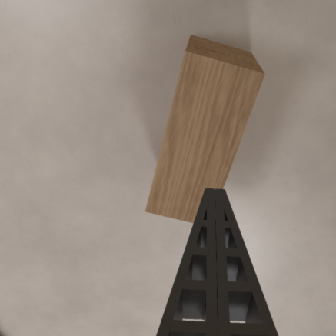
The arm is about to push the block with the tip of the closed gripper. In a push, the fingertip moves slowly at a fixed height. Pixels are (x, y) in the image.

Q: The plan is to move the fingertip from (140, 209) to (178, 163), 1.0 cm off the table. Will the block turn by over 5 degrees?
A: No.
